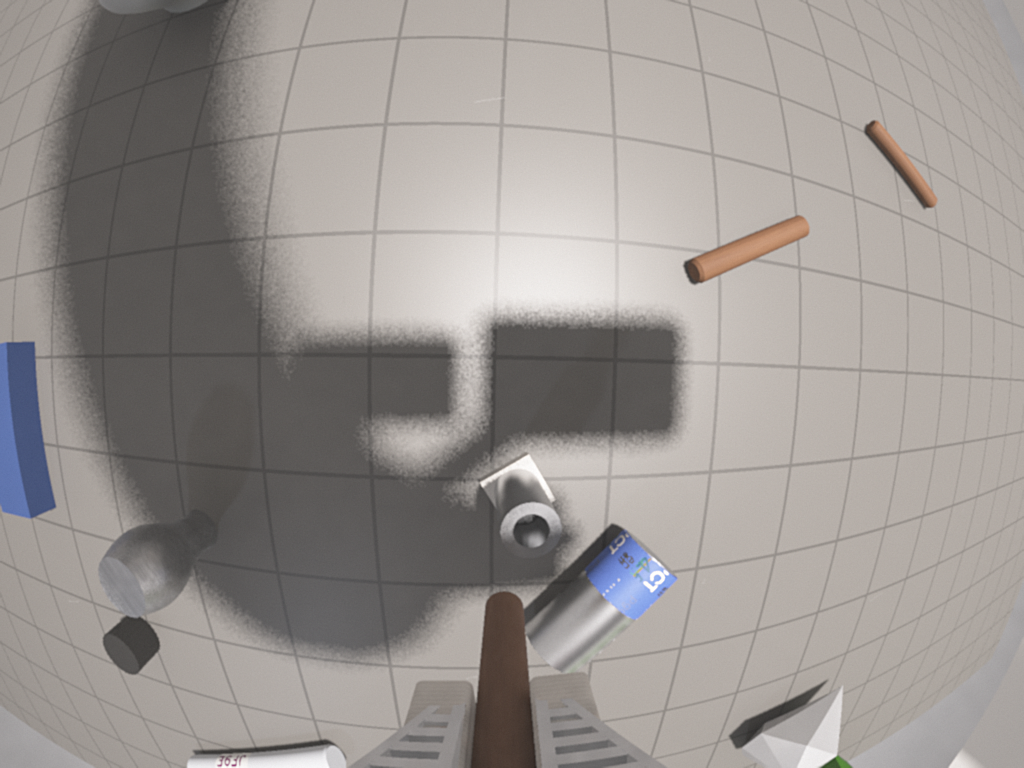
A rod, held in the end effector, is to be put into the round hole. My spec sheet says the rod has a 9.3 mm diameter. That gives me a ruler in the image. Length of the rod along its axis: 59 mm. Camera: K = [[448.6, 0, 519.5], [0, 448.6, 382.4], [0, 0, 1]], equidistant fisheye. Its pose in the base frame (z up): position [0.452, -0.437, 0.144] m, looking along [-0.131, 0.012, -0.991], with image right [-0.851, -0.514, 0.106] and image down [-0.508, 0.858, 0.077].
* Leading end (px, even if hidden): [504, 605]
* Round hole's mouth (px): [531, 531]
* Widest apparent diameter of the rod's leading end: 28 px
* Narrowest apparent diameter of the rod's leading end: 24 px
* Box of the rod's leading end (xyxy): [490, 593, 518, 617]
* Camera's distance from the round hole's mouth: 11.7 cm
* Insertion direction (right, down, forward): [-0.11, -0.08, 0.99]
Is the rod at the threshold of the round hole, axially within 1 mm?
No
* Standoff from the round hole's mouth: 10.5 mm
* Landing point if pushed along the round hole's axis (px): [501, 584]
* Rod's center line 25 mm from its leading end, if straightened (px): [513, 670]
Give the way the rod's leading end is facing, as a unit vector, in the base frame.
[-0.11, 0.04, -0.99]
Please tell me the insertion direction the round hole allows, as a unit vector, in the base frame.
[0.00, 0.00, -1.00]
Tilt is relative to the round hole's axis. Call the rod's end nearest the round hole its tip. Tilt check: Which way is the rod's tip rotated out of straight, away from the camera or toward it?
The tip is rotated 6° away from the camera.
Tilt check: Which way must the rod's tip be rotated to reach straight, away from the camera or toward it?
The tip must be rotated 6° toward the camera.
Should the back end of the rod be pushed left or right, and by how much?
Right, 3°
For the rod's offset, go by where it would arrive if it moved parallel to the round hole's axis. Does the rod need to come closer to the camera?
Yes.
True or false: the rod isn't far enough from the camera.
False
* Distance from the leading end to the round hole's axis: 17.6 mm
